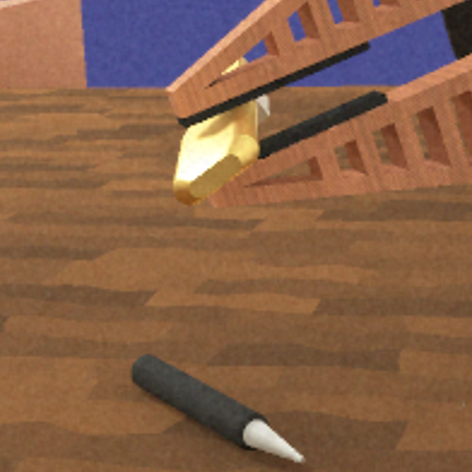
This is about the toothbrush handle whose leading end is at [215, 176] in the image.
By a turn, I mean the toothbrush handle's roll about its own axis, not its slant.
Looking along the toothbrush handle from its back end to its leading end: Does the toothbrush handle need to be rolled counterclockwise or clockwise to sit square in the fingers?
counterclockwise
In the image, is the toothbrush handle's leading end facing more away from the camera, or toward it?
toward
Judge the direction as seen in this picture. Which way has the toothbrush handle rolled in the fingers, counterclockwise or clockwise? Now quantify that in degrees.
counterclockwise, 17°
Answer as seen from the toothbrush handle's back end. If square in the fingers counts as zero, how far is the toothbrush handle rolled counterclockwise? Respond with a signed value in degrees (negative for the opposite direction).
-17
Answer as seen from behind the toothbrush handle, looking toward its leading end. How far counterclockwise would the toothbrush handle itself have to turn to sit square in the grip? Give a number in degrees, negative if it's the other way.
+17
